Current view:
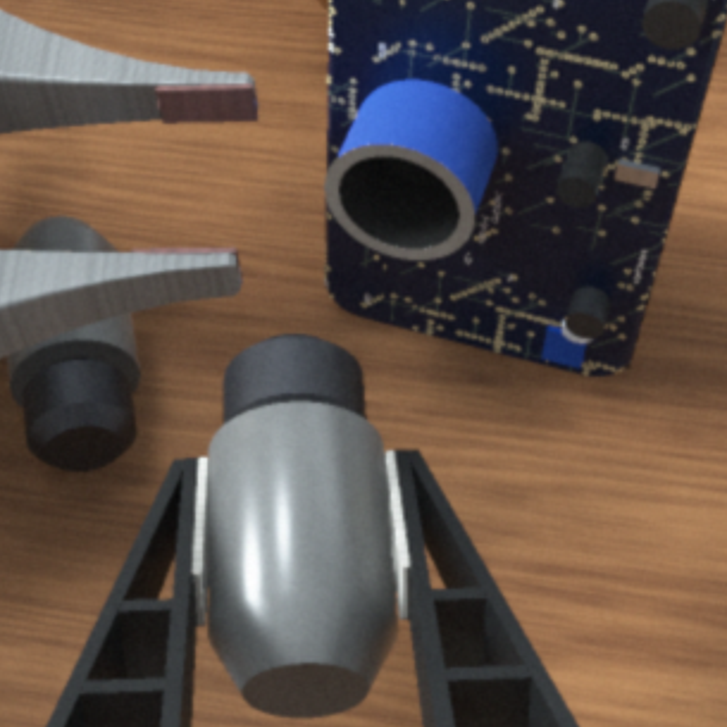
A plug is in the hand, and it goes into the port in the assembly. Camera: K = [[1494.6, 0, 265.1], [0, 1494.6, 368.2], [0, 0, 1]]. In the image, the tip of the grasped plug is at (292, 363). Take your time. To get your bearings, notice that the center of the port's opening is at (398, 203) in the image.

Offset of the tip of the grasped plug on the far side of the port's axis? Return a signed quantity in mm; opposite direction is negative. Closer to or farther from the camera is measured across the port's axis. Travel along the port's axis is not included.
-7.2

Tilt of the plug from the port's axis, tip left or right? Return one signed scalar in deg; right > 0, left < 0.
-21

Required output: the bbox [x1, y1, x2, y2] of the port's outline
[339, 156, 459, 249]

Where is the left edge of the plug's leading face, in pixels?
(245, 357)

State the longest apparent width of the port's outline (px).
126

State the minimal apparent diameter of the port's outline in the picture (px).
86

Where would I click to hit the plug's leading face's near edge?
(303, 334)

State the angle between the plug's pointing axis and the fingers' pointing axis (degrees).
23

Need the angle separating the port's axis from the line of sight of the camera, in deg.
47

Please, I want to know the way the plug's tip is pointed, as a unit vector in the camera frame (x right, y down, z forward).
[-0.02, -0.79, 0.61]

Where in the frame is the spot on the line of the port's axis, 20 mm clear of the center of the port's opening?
(357, 300)

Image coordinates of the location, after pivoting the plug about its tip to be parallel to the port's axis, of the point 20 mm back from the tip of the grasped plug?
(238, 485)

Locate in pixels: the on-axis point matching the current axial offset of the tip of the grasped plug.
(312, 406)

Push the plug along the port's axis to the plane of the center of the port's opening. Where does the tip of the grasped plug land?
(383, 159)

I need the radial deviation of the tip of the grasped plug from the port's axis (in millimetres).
8.6
